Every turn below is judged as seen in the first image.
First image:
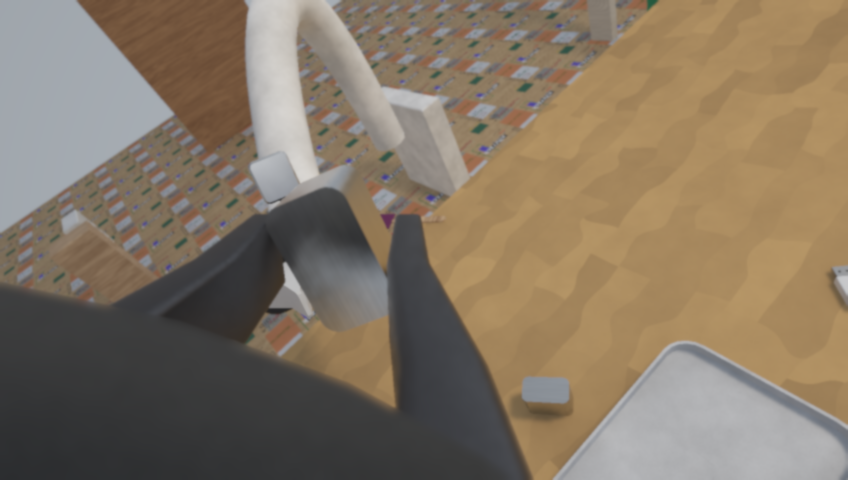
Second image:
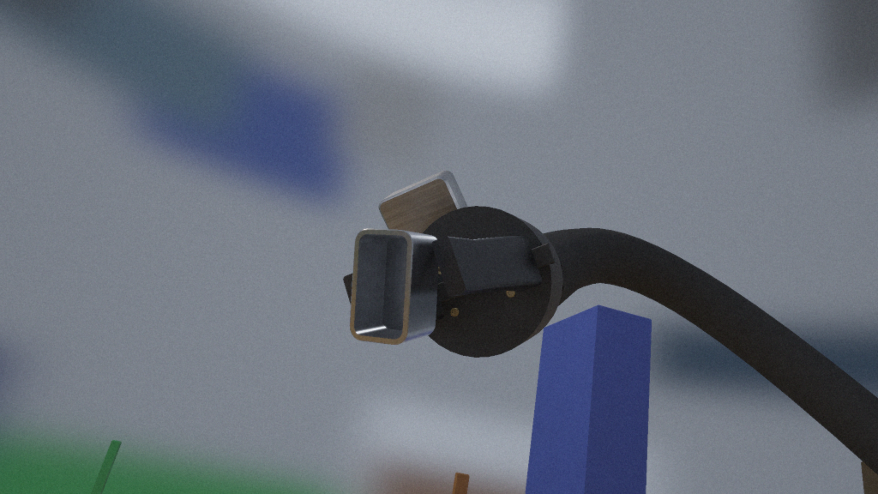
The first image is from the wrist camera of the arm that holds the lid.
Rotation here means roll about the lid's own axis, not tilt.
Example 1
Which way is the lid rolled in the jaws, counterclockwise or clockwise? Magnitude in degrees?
Counterclockwise, 23°
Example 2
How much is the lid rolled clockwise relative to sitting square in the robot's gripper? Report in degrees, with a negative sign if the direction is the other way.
-23
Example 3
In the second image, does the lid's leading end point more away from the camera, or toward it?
Toward
